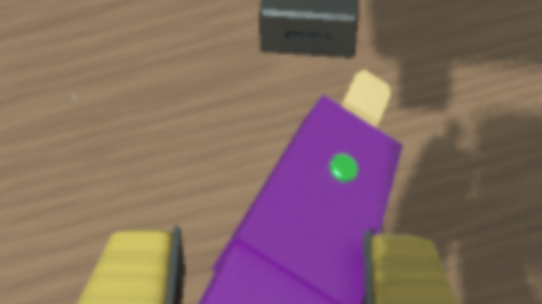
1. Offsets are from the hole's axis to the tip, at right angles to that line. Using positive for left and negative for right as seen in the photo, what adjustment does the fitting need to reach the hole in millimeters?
+8.1 mm
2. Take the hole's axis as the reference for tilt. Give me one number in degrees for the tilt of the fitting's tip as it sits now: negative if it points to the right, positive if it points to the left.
-17°
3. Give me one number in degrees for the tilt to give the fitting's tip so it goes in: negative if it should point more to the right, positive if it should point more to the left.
+17°
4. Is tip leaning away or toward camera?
away
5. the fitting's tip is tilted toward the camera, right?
no
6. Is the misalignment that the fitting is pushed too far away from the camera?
Yes
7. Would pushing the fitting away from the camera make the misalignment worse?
Yes
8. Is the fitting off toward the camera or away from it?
away
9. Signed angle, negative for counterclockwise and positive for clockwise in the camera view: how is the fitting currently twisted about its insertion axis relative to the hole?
22°
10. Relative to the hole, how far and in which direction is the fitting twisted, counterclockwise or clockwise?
It's twisted 22° clockwise.
